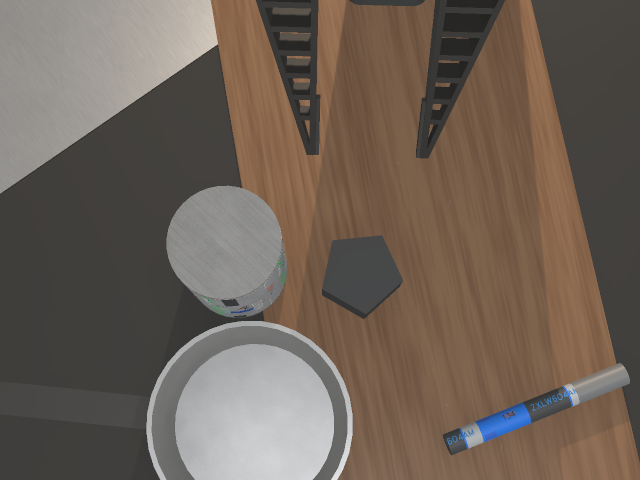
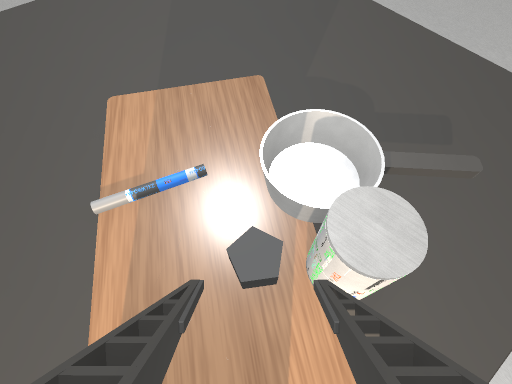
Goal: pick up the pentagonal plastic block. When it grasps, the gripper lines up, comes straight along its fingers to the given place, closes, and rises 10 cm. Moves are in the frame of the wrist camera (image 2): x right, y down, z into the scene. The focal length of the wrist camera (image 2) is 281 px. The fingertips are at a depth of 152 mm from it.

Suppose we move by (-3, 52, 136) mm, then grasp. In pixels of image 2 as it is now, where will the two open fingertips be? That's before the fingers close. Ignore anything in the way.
(225, 291) and (283, 291)

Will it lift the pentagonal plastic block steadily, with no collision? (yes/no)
no

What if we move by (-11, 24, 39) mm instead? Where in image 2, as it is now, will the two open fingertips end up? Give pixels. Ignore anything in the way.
(198, 300) and (285, 300)

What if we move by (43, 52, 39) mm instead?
(277, 341) and (364, 341)

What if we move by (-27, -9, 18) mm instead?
(164, 259) and (262, 259)

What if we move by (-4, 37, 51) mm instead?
(211, 312) and (293, 312)
